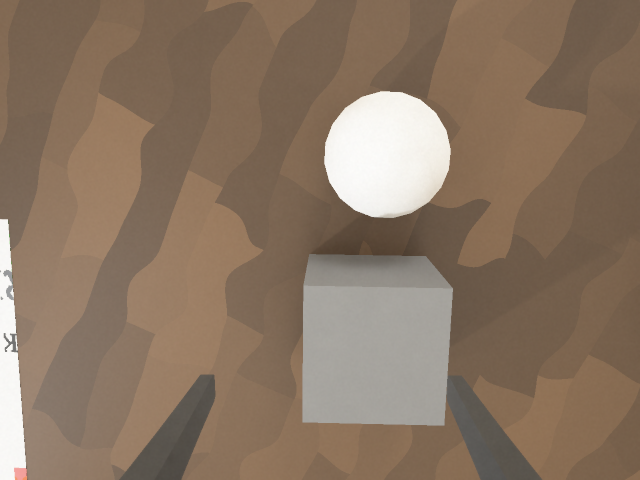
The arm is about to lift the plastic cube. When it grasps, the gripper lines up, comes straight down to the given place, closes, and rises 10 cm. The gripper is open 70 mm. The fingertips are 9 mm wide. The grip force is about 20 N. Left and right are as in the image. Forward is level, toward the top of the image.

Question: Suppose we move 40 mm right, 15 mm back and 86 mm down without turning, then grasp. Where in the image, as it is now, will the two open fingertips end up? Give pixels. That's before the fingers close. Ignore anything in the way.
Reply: (340, 331) and (490, 331)

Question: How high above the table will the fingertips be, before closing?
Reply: 20 mm

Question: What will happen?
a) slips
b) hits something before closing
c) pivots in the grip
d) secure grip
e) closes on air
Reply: b
